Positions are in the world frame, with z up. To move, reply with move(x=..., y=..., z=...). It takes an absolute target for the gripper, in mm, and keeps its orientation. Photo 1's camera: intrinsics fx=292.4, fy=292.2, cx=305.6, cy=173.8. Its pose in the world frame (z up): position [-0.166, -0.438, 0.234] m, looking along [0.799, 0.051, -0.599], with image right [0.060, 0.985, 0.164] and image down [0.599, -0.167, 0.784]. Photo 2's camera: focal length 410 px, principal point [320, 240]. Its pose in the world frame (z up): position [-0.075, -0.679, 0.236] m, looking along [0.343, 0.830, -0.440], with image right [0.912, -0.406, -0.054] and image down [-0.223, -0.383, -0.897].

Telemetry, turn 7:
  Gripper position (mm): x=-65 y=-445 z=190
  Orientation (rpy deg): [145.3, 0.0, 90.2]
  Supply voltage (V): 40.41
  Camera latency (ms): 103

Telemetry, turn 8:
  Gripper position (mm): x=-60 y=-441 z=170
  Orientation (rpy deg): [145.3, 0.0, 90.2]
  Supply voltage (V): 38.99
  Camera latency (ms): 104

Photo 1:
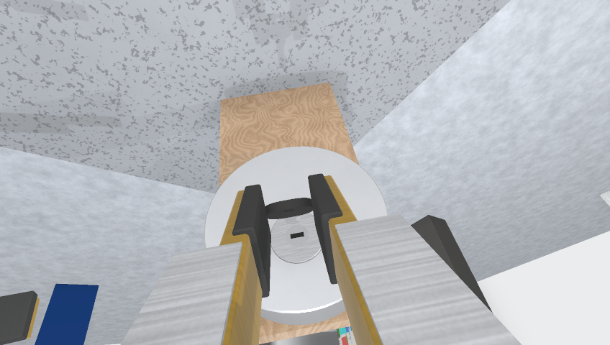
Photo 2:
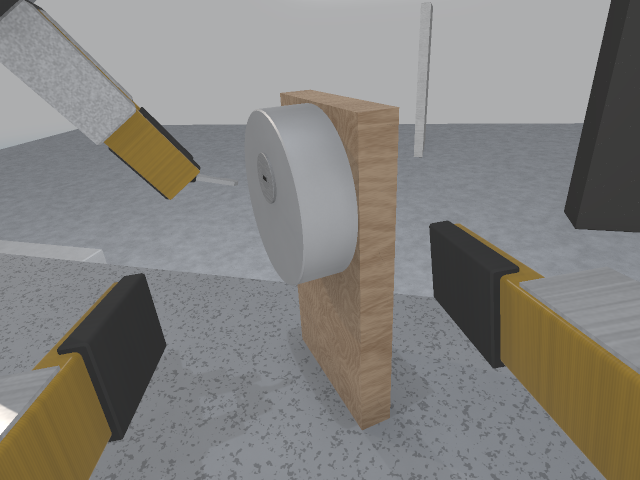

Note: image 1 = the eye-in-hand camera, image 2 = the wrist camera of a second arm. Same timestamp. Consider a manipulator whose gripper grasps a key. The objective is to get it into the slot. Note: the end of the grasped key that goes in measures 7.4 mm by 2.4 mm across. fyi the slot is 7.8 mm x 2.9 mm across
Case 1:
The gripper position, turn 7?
x=-65 y=-445 z=190

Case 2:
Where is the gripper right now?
x=-60 y=-441 z=170
